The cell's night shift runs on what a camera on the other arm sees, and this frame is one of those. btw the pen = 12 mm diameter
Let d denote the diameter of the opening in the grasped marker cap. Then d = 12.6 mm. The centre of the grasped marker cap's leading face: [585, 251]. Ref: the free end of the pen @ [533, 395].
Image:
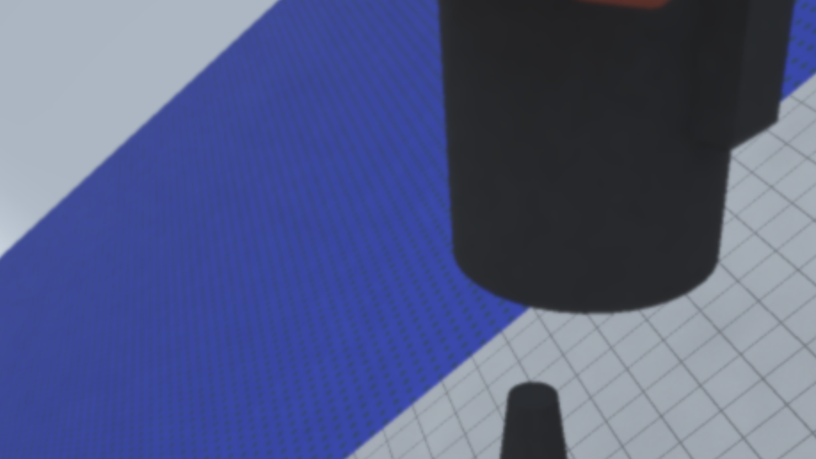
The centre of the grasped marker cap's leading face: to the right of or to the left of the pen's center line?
right

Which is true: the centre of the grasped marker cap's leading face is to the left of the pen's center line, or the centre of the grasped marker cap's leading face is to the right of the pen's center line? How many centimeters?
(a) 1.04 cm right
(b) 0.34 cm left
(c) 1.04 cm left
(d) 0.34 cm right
d
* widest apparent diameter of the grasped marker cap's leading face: 264 px
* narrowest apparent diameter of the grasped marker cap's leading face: 119 px
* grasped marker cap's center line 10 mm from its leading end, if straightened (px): [589, 85]

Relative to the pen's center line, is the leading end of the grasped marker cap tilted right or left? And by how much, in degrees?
0°
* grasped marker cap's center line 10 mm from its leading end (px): [590, 85]
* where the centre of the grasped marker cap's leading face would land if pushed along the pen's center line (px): [581, 407]
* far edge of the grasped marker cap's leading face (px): [583, 197]

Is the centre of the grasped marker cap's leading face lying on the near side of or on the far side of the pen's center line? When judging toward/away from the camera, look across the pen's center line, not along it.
near side

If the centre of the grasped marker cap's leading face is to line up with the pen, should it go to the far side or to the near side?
far side

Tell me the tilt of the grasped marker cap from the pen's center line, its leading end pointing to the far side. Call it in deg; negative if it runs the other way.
0
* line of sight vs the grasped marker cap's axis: 64°
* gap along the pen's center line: 1.17 cm
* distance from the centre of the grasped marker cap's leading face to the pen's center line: 0.37 cm
